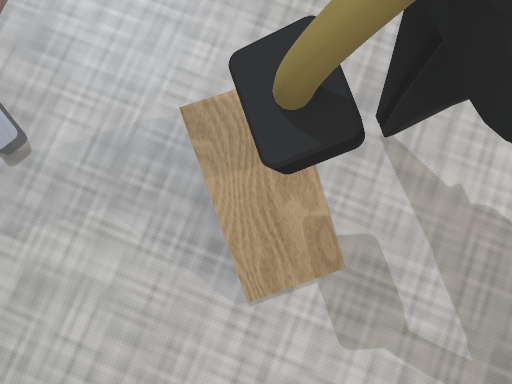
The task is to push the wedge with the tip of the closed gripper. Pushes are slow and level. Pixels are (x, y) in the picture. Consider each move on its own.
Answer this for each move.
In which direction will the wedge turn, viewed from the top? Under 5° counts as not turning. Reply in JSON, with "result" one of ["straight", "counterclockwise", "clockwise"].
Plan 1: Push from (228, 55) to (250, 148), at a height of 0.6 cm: {"result": "straight"}
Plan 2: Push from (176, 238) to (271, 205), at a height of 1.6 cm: {"result": "counterclockwise"}
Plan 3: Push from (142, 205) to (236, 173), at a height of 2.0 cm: {"result": "straight"}
